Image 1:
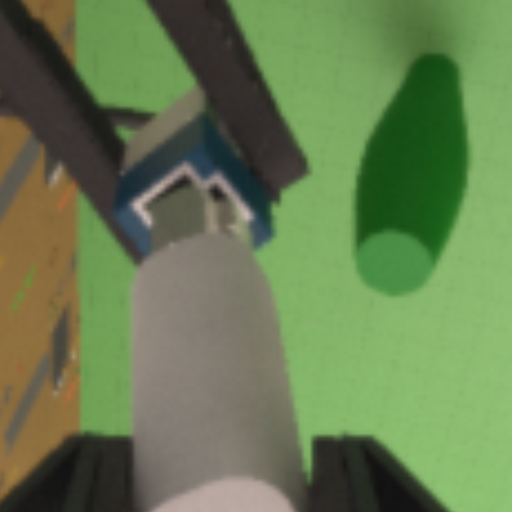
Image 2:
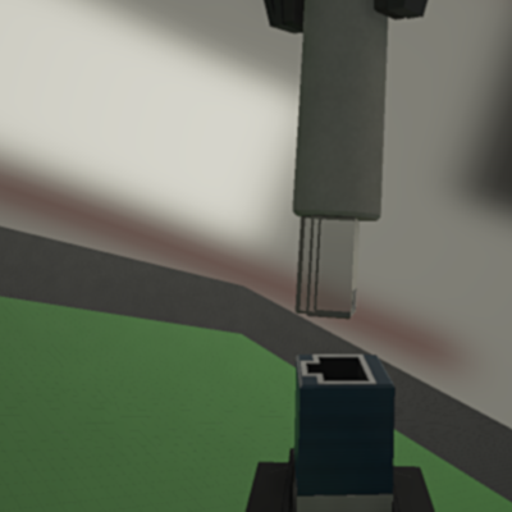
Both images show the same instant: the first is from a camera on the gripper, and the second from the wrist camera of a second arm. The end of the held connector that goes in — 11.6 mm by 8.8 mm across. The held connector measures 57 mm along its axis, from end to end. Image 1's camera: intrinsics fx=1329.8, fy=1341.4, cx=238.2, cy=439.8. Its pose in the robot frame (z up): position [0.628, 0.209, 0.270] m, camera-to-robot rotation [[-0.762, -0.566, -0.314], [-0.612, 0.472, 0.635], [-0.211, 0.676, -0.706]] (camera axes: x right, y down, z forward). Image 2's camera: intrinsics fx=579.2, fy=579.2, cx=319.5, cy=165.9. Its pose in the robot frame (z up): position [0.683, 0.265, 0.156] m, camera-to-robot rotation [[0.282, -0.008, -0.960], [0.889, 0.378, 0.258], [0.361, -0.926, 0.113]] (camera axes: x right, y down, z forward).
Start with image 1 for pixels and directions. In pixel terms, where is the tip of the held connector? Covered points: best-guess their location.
(198, 232)

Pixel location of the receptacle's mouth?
(193, 226)

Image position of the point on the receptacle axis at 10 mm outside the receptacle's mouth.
(193, 254)

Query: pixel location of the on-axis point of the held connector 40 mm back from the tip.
(216, 429)

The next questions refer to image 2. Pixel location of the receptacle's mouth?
(342, 368)

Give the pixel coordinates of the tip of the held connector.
(332, 314)

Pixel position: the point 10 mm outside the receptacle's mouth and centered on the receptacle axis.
(343, 305)

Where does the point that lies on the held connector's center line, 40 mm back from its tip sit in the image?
(344, 67)

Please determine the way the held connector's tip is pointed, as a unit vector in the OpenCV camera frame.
[-0.05, 0.99, -0.15]

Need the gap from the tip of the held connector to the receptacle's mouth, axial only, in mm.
8.9 mm

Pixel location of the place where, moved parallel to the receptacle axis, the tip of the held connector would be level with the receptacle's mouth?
(331, 371)

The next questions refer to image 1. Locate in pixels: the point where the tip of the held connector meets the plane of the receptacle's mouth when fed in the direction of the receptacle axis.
(198, 207)

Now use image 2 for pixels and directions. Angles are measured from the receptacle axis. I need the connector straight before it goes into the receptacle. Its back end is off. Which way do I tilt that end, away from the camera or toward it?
Toward the camera.

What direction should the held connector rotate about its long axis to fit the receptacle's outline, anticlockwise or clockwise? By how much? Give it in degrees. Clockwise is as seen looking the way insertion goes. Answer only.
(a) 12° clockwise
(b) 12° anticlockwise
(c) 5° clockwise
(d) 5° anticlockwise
b

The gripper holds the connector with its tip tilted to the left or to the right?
The tip is tilted to the left.

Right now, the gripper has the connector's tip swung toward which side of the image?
Left

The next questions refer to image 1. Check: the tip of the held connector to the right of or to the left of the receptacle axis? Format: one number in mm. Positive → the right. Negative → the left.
0.5
